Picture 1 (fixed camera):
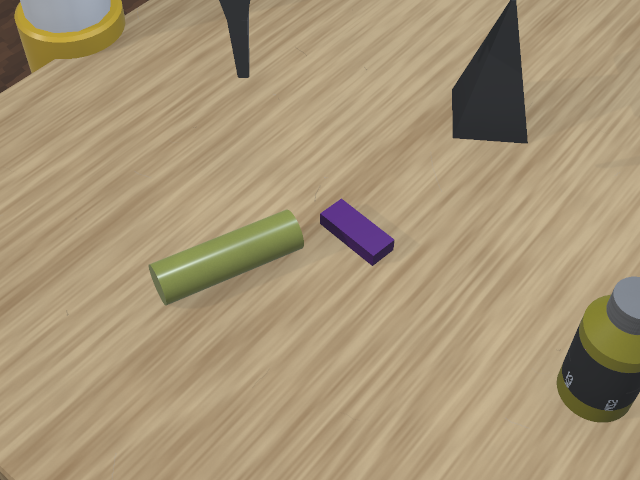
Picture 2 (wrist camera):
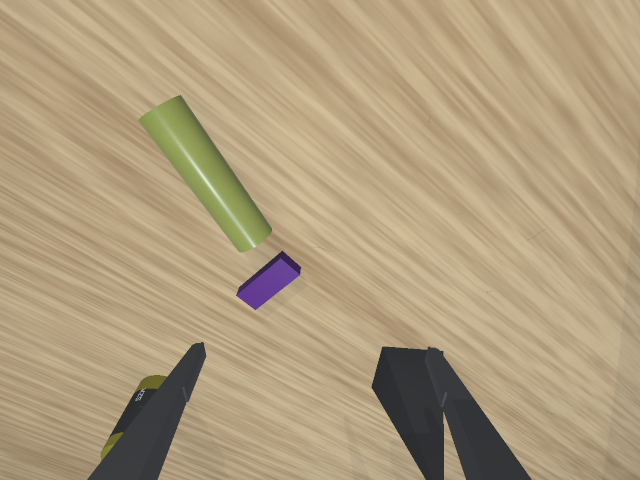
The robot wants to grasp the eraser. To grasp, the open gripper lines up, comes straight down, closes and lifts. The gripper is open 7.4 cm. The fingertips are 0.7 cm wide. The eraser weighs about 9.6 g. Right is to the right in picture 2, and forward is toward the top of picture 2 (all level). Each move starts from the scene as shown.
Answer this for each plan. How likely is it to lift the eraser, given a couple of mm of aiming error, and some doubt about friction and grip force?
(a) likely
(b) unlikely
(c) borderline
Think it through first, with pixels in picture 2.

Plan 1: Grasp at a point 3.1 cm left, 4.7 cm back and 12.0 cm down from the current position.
Open fingertips: [225, 266] and [327, 269]
Their height above the table: 2.0 cm
Way in: clear.
Between the pads: nothing. They close 0.9 cm short of it.
Answer: b

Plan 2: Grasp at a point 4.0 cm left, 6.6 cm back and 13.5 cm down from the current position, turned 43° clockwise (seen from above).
Open fingertips: [230, 249] and [302, 303]
Their height above the table: 0.6 cm
Way in: clear.
The fingers overlap it by 0.6 cm from their tips.
Width at the pads: 2.0 cm
Once gripped, the pads press on it head-on.
Weight: about 9.6 g
Center of mass: [268, 281], 0.3 cm horizontally from the middle of where it's gripped
The pads can hold that.
Answer: a

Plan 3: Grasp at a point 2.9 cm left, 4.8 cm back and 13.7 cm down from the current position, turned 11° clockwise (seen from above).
Open fingertips: [233, 248] and [328, 266]
Their height above the table: 0.3 cm
Way in: clear.
The fingers overlap it by 0.8 cm from their tips.
They meet a corner or a slope.
That's too steep for friction to hold.
Answer: b

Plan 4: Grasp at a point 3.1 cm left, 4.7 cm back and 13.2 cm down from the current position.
Open fingertips: [229, 258] and [327, 260]
Their height above the table: 0.8 cm
Way in: clear.
The fingers overlap it by 0.3 cm from their tips.
They only catch its edge, so the first finger pushes it aside.
Answer: b

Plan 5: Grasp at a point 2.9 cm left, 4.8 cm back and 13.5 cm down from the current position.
Open fingertips: [232, 258] and [329, 260]
Their height above the table: 0.6 cm
Way in: clear.
The fingers overlap it by 0.5 cm from their tips.
They meet a corner or a slope.
That's too steep for friction to hold.
Answer: b

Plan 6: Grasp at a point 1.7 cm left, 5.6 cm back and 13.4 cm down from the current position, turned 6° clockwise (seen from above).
Open fingertips: [249, 263] and [344, 273]
Their height above the table: 0.7 cm
Way in: clear.
The fingers overlap it by 0.4 cm from their tips.
They meet a corner or a slope.
That's too steep for friction to hold.
Answer: b
